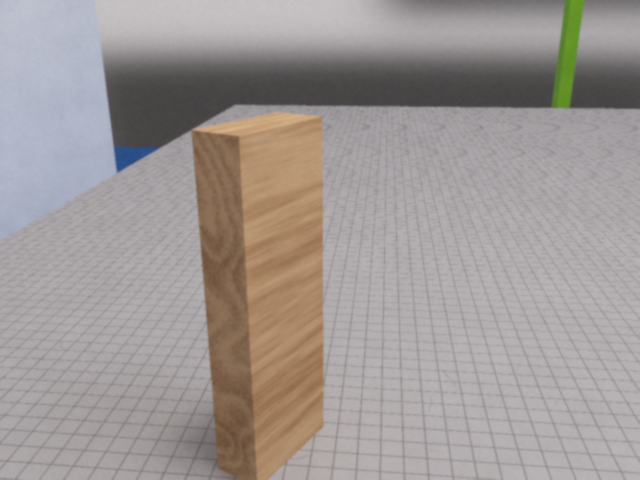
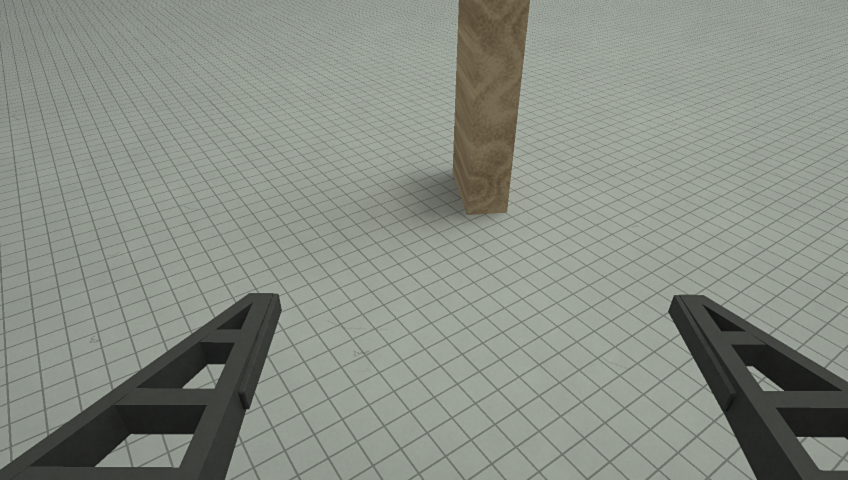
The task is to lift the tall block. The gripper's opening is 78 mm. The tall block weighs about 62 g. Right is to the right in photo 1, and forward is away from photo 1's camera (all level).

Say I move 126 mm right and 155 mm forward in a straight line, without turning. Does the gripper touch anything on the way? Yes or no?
Yes
